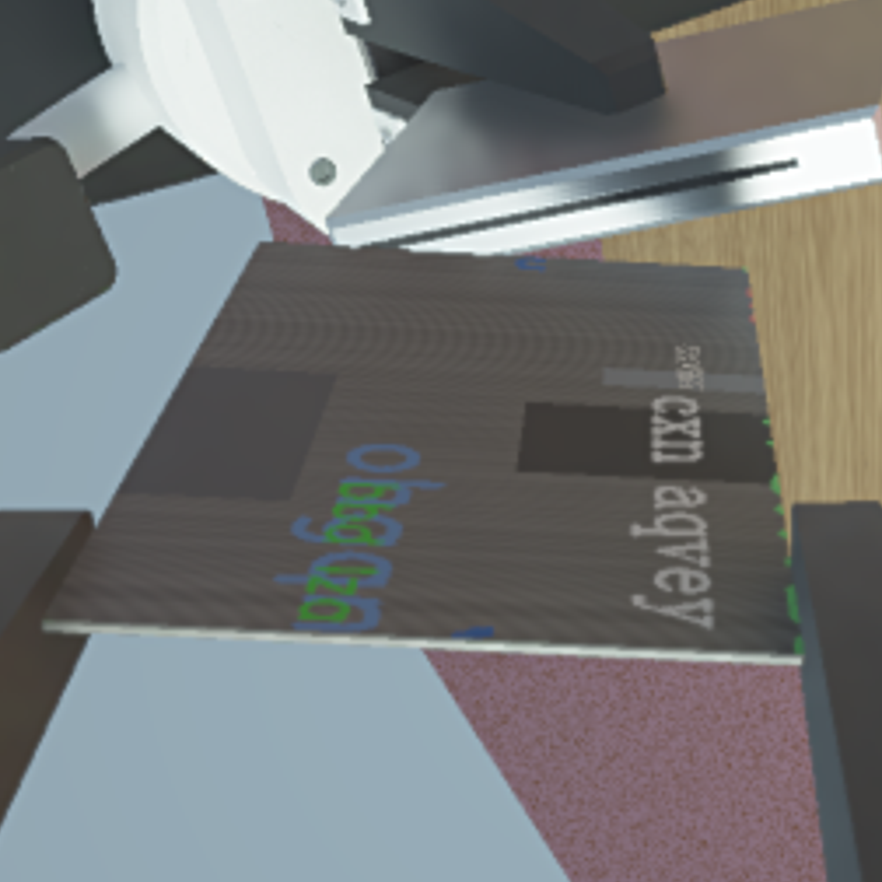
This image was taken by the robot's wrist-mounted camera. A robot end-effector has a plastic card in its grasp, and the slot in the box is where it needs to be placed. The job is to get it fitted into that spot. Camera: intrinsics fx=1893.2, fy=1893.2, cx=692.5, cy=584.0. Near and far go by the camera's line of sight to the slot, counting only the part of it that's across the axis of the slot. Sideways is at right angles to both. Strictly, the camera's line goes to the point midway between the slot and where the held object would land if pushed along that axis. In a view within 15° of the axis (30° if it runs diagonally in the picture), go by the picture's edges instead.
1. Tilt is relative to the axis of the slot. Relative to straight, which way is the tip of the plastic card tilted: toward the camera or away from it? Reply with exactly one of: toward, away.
away

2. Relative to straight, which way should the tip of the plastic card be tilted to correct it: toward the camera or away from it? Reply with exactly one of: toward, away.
toward

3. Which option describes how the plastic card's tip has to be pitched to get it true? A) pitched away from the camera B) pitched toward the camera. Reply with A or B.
B

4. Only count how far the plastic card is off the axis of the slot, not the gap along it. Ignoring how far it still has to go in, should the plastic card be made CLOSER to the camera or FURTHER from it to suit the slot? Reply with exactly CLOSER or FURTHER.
CLOSER

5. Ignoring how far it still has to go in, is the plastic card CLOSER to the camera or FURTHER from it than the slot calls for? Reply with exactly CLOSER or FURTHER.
FURTHER

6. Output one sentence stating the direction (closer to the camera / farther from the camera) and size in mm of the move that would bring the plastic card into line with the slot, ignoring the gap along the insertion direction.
Move it 3.7 mm closer to the camera.

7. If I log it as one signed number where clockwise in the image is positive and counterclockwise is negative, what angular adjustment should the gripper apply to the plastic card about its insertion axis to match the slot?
-18°

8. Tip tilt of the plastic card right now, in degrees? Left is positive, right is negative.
+7°

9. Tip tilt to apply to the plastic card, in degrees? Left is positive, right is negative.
-7°

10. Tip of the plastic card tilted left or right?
Left

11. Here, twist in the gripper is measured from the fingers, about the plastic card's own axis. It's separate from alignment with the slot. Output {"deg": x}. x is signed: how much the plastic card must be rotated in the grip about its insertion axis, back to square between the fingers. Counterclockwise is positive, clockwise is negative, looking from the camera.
{"deg": 4}

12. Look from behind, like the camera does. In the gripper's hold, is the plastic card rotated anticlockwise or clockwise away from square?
It's rotated clockwise by 4 degrees.

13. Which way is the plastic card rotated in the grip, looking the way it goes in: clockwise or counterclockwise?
clockwise

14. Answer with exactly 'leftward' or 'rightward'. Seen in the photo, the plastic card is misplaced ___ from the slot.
leftward

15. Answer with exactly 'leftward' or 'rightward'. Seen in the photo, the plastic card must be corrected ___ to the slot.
rightward

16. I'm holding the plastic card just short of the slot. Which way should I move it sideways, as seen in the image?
Right.
